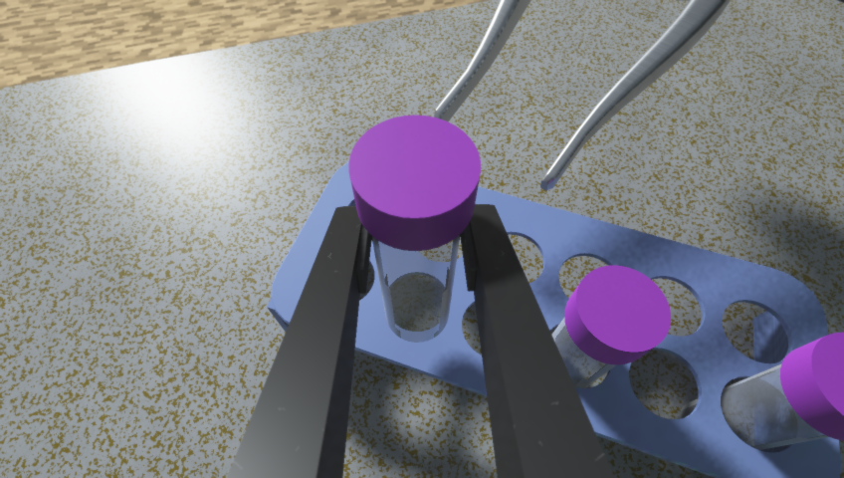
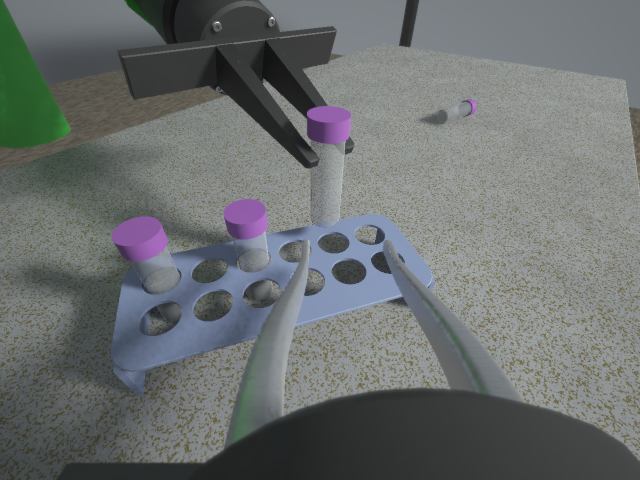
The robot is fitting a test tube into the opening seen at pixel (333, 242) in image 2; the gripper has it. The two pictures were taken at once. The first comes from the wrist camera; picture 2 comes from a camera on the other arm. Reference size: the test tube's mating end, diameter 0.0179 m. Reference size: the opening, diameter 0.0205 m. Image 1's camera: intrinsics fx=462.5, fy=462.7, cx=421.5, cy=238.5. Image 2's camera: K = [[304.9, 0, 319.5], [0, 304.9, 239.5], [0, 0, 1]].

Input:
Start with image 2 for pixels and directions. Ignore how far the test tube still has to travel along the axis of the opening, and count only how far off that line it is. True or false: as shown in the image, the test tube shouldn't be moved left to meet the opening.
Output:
True
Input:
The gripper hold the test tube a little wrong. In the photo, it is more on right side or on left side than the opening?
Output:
Left side
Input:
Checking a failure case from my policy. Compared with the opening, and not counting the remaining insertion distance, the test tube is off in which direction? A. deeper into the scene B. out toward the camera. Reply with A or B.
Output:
A
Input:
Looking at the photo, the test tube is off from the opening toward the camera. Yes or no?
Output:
No
